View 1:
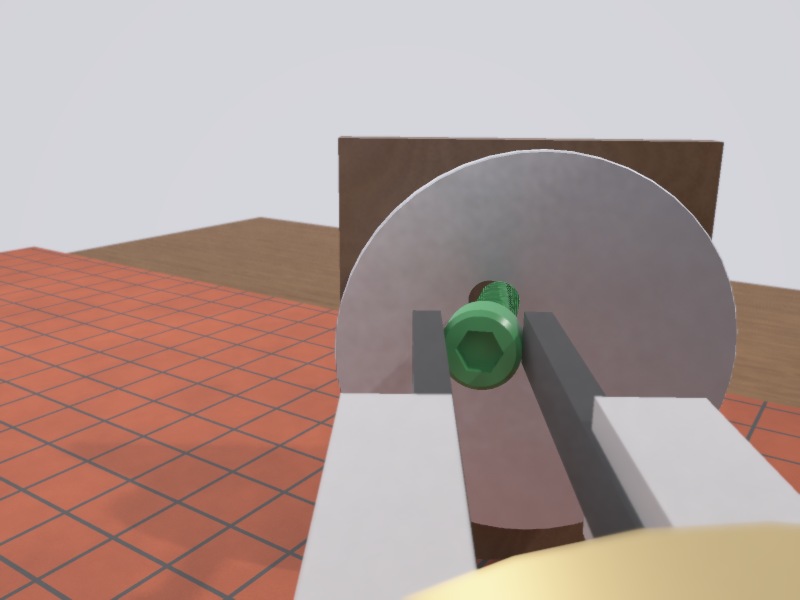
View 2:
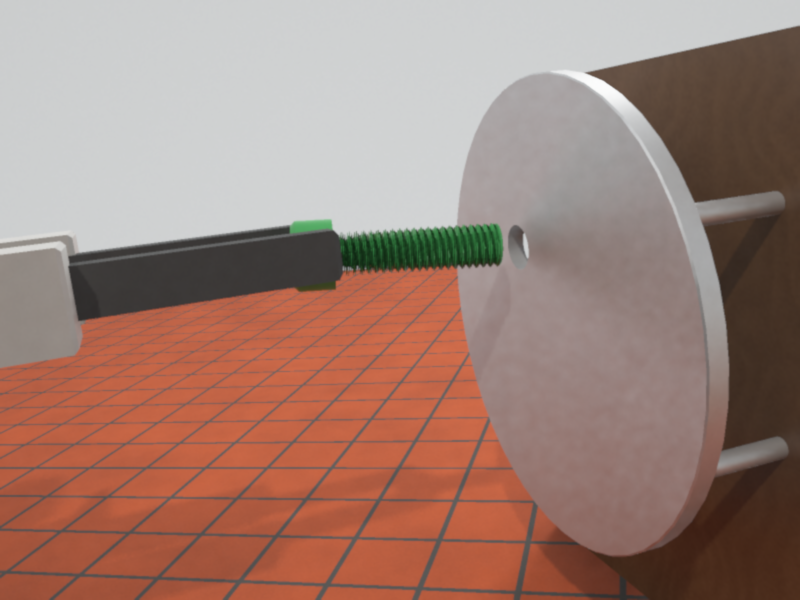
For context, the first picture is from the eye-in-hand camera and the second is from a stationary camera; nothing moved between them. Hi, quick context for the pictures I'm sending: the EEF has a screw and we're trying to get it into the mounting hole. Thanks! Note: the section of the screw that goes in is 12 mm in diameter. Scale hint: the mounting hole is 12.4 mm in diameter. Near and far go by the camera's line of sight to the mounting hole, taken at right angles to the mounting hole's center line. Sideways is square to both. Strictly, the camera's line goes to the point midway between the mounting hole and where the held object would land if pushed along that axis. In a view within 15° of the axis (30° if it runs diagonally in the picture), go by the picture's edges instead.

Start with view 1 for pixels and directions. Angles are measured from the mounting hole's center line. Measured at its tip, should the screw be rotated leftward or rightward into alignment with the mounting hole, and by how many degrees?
Leftward, 9°
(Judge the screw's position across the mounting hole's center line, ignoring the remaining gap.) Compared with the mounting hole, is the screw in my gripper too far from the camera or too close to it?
It's too close to the camera.
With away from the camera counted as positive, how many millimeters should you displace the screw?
1 mm
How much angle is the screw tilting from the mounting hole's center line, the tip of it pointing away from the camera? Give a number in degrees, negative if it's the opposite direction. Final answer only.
8
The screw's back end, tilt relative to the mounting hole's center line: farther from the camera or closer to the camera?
closer
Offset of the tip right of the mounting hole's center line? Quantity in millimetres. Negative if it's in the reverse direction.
3
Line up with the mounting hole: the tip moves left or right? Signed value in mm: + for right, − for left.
-3
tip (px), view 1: (499, 300)
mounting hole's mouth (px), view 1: (488, 300)
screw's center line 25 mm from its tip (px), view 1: (491, 320)
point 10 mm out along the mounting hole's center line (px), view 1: (492, 309)
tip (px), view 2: (498, 244)
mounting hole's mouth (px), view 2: (517, 247)
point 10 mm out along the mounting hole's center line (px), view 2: (484, 252)
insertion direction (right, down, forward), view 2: [0.94, -0.16, 0.30]
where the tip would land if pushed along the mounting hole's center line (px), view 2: (521, 241)
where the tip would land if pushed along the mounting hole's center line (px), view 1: (496, 294)
